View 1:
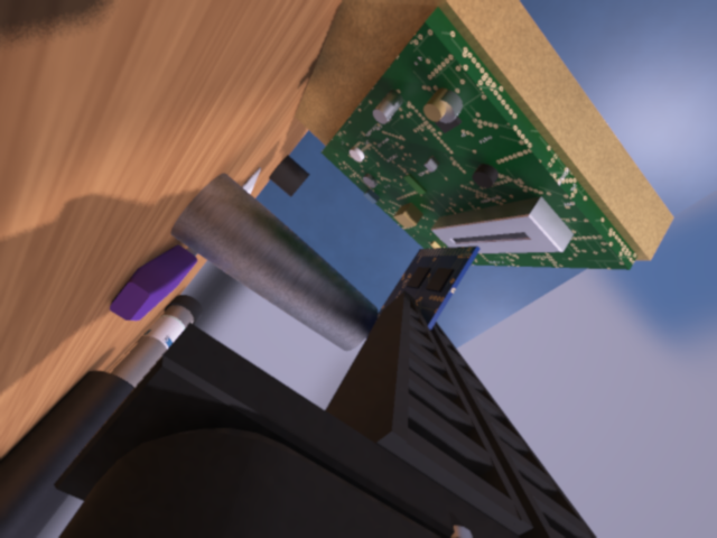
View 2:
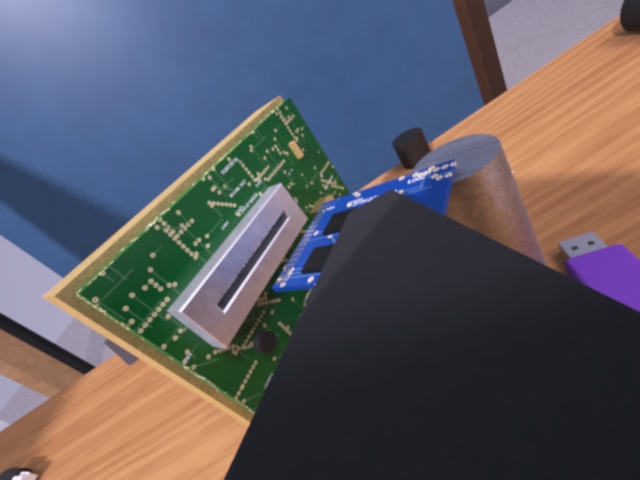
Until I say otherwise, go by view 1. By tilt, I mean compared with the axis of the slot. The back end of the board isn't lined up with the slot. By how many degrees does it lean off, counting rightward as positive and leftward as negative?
+2°

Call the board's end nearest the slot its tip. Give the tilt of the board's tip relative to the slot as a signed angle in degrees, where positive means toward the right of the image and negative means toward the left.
-2°

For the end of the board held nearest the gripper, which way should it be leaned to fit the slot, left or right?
left

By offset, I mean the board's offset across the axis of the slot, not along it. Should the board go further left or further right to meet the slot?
right

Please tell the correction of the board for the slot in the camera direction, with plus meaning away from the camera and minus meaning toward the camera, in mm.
-5 mm

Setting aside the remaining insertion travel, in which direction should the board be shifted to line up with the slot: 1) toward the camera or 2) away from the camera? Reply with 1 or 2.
1

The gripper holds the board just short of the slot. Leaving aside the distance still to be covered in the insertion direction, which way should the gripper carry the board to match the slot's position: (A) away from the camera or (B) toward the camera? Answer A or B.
B
